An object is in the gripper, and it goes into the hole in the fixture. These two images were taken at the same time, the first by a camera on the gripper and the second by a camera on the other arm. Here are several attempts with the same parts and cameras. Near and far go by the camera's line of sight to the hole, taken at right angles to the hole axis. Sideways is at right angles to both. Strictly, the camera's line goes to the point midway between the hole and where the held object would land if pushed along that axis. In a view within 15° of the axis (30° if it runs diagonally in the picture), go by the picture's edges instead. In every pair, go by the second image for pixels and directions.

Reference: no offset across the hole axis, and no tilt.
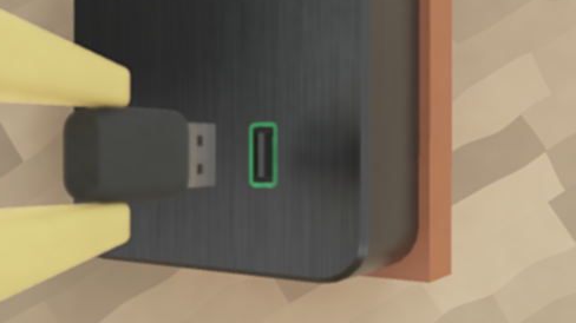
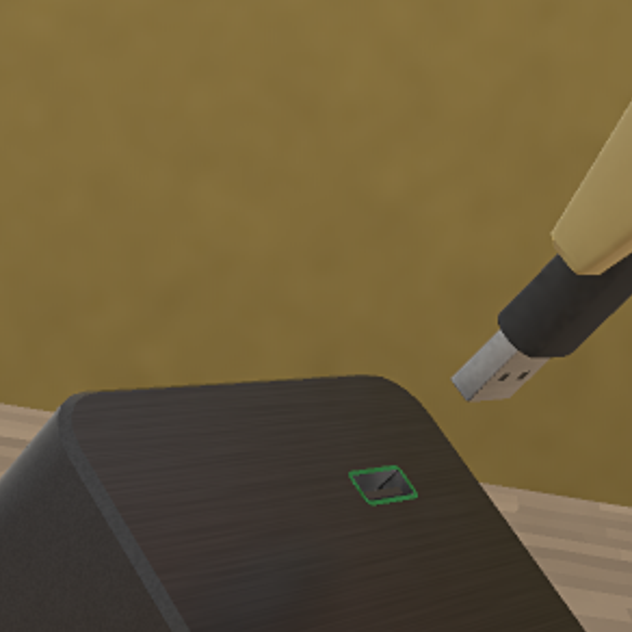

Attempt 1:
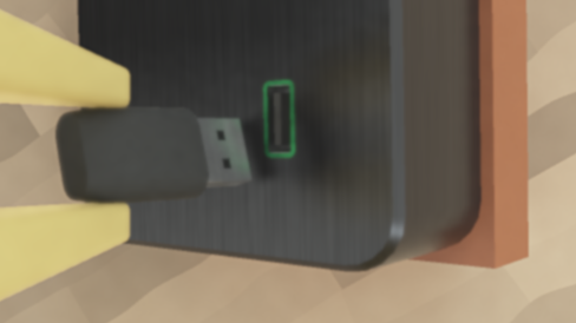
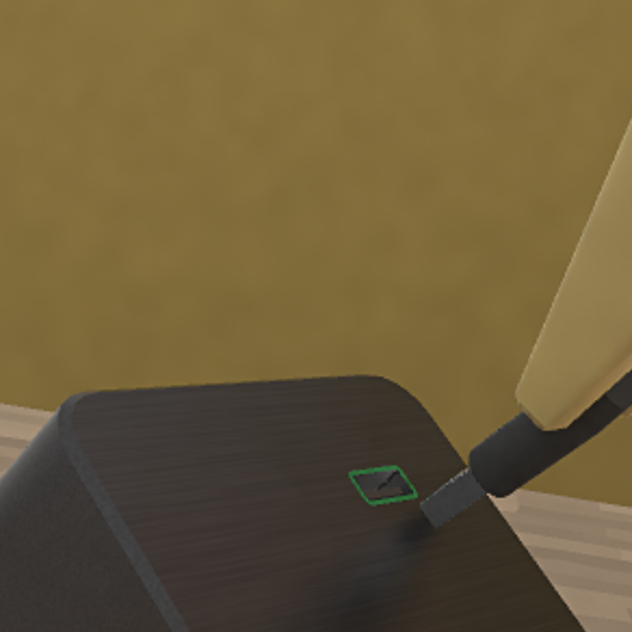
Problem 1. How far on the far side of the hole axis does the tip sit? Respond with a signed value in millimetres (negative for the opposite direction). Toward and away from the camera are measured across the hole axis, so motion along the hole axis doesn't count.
+3.4
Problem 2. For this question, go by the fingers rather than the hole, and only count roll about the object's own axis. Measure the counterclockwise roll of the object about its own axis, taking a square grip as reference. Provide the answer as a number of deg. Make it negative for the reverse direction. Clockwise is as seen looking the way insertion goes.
+15
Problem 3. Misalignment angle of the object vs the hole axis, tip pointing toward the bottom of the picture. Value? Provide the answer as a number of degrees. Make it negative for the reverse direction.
-7
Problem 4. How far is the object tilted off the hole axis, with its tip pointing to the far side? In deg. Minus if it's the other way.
+4

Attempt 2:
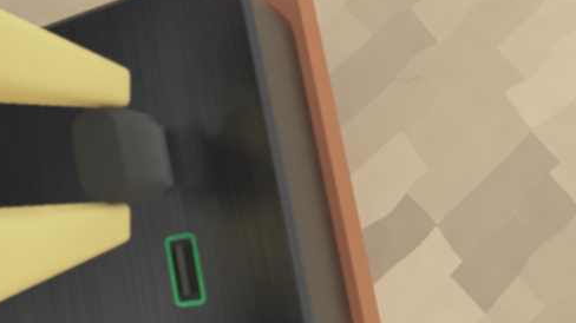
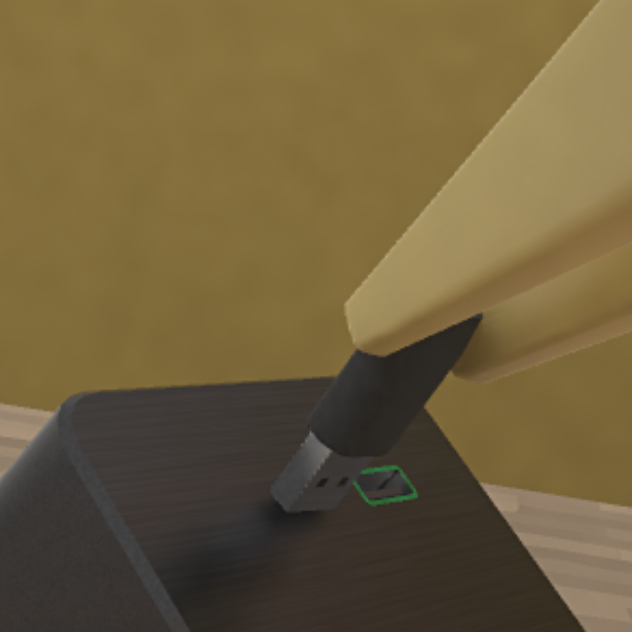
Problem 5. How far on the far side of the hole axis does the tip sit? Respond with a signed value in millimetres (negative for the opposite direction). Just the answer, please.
-21.8
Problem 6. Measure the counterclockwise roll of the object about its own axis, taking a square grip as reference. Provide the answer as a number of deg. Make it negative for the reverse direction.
+11
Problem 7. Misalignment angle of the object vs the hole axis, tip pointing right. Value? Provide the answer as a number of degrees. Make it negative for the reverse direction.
+8
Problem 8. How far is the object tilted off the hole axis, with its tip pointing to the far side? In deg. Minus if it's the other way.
-8

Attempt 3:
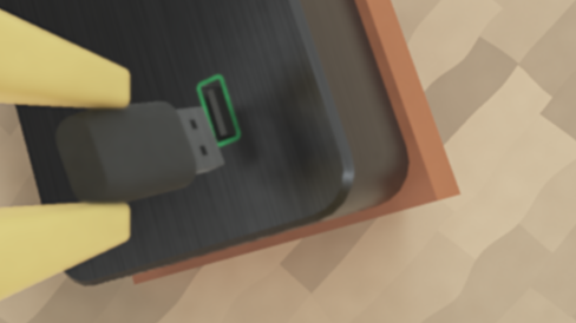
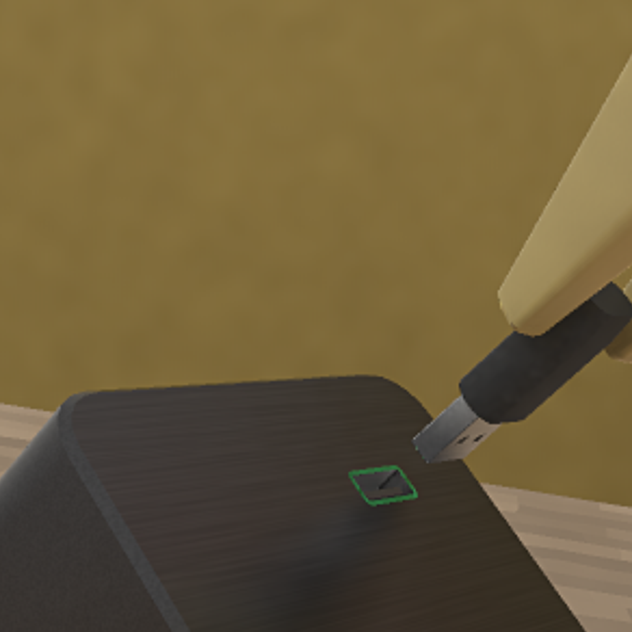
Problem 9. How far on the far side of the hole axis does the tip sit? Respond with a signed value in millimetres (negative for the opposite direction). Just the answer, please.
+5.5
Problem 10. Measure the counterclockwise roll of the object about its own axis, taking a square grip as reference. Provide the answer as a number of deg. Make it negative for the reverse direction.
+21
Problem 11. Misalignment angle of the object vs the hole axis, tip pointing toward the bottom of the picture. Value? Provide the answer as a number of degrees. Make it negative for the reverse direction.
-2
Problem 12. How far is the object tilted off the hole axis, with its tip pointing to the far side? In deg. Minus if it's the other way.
-3

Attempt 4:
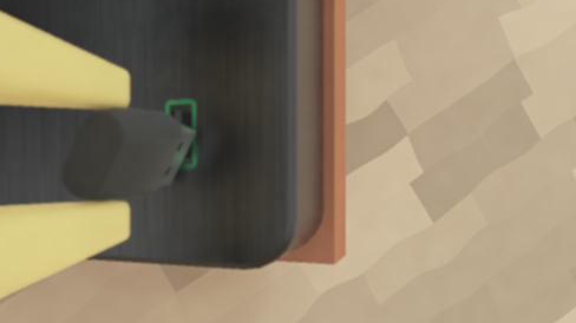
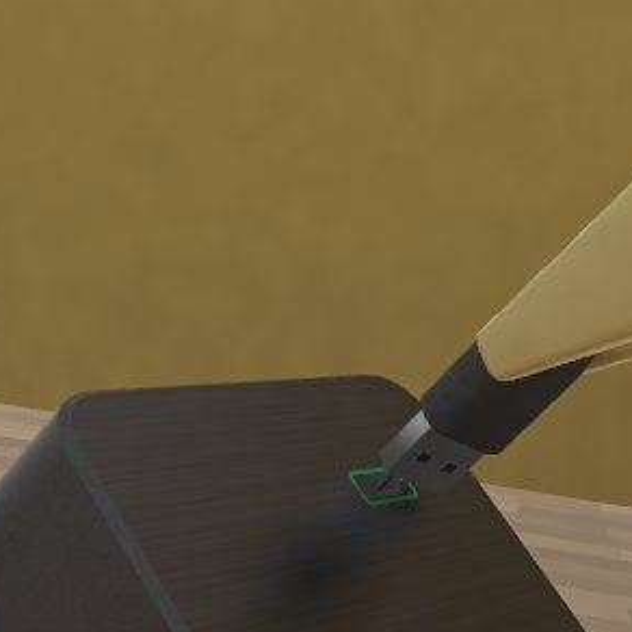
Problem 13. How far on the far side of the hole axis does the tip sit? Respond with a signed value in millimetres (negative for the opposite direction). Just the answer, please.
+3.5
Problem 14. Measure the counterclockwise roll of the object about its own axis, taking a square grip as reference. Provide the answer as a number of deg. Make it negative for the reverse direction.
-28
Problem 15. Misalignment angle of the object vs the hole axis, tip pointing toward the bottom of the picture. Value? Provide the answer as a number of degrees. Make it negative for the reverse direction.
0
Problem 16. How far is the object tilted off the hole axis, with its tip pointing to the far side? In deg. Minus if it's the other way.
0
